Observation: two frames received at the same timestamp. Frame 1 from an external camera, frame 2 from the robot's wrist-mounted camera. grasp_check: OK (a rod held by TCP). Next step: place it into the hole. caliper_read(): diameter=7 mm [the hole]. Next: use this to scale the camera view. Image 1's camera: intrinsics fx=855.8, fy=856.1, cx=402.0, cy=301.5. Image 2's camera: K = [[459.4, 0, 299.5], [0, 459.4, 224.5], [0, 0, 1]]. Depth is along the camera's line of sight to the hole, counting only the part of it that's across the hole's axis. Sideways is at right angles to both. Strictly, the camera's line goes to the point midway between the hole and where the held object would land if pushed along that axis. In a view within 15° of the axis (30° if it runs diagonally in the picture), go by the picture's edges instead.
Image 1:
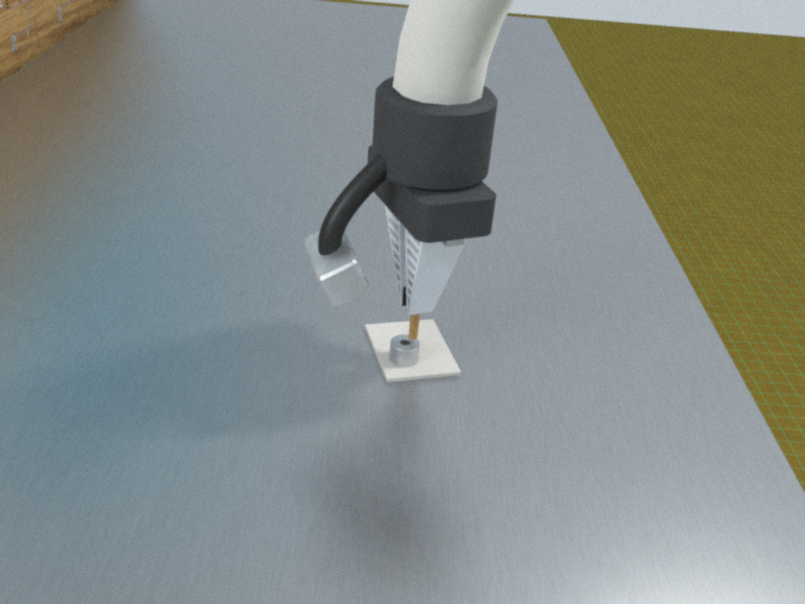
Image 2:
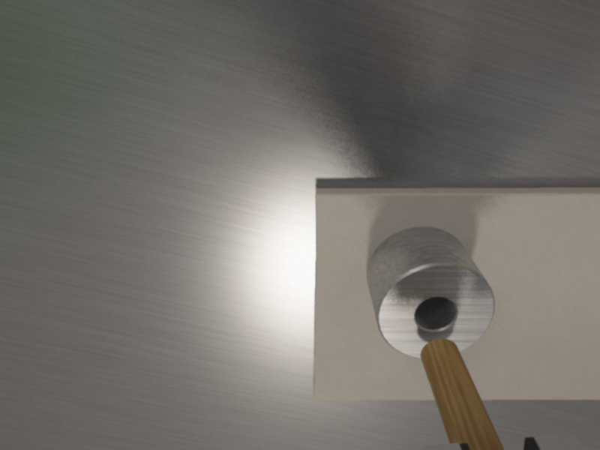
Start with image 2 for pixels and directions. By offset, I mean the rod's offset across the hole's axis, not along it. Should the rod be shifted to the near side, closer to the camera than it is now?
Yes
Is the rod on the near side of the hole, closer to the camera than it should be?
No
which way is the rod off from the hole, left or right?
left
